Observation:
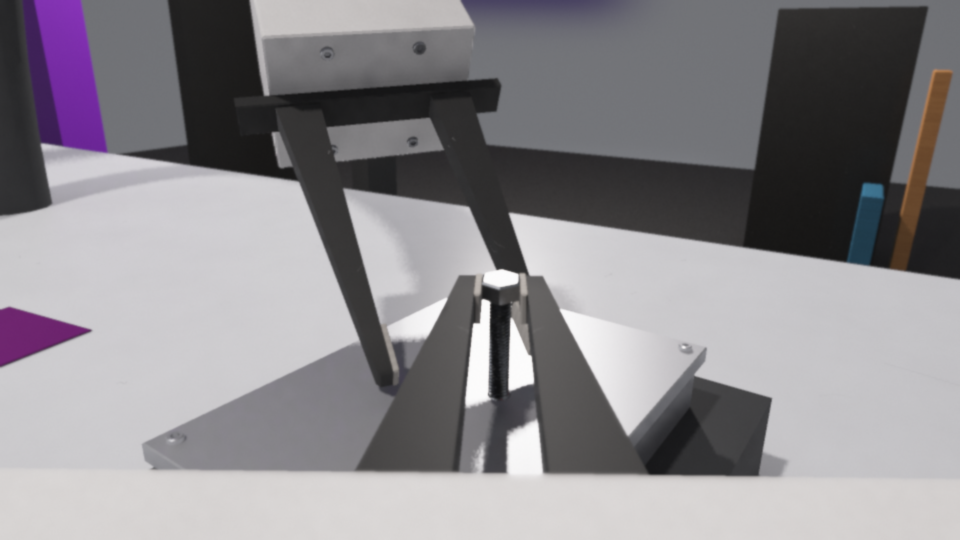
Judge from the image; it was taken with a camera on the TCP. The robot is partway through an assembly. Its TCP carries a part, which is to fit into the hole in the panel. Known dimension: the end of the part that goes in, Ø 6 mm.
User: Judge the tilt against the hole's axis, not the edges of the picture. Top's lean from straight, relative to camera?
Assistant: 6° toward the camera.
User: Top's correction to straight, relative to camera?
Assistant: 6° away from the camera.
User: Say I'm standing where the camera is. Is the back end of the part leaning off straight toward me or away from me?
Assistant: Toward
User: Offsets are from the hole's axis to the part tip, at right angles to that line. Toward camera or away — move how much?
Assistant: 3.9 mm away from the camera.
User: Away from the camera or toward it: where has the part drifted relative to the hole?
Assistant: Toward it
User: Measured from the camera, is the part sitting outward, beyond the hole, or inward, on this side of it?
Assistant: Inward
